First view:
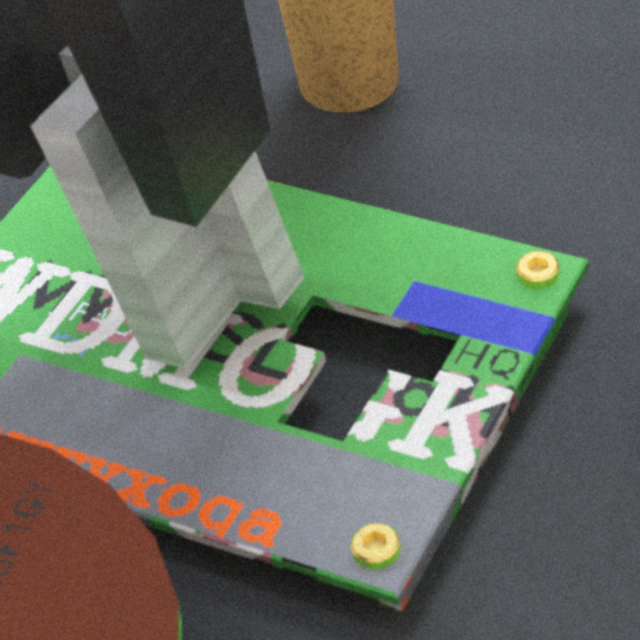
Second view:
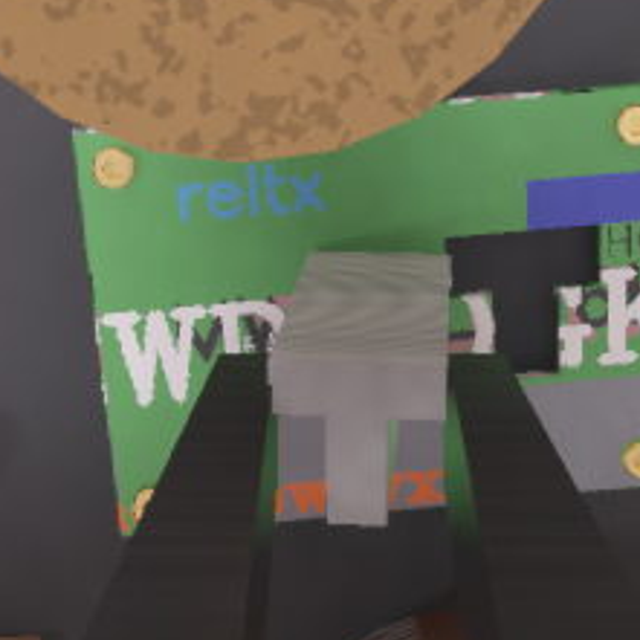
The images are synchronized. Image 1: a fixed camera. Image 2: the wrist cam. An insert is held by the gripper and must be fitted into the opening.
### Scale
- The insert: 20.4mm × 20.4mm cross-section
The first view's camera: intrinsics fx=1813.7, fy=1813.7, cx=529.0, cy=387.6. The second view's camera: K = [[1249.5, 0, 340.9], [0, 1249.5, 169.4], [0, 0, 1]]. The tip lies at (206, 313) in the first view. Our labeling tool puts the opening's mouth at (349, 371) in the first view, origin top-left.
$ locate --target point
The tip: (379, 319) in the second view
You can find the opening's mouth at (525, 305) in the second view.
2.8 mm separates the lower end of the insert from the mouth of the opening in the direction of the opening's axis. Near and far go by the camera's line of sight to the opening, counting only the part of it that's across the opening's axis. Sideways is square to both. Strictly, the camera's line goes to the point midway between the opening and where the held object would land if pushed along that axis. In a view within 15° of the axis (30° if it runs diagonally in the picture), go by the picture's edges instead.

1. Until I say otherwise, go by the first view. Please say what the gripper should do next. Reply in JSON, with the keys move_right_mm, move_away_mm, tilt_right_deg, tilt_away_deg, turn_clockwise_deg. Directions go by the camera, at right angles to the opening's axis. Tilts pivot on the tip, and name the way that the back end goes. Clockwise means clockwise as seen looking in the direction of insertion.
{"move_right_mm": 17.3, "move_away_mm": -14.1, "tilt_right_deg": 8, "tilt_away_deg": -5, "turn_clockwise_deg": -4}
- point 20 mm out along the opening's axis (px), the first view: (329, 265)
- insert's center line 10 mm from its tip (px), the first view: (182, 260)
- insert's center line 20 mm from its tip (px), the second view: (369, 374)
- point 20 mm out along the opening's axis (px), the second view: (556, 354)
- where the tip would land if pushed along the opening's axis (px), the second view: (377, 312)
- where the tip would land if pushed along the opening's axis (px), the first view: (210, 327)
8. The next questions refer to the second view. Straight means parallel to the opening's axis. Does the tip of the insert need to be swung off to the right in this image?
No.
